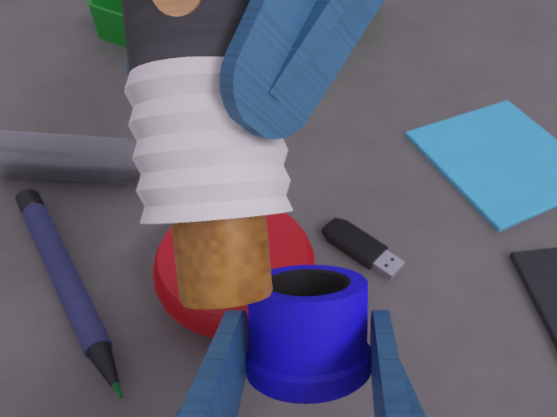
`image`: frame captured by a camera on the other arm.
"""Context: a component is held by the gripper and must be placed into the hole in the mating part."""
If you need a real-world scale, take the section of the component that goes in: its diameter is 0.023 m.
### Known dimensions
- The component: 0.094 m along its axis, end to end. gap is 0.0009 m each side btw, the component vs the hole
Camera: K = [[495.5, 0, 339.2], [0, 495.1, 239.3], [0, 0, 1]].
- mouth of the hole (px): (308, 281)
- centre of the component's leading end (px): (227, 298)
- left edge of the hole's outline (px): (267, 283)
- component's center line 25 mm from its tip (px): (217, 199)
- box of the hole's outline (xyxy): [267, 269, 347, 295]
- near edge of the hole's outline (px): (311, 295)
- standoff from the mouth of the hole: 4.6 mm
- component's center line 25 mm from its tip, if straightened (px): (222, 200)
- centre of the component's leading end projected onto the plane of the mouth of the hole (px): (228, 315)
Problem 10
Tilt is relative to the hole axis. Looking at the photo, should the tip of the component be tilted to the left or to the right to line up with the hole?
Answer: To the left.
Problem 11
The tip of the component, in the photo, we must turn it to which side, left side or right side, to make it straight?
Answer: left
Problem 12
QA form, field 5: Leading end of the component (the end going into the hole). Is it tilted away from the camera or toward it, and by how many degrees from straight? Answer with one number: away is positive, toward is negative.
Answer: -8°
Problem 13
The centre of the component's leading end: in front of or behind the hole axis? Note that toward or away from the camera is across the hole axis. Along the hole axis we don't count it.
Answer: in front
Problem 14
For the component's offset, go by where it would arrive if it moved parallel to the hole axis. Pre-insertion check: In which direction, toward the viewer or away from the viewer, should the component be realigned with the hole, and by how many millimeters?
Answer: Away from the viewer, 24.2 mm
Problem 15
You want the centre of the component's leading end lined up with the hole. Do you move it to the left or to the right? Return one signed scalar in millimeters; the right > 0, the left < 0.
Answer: 22.4
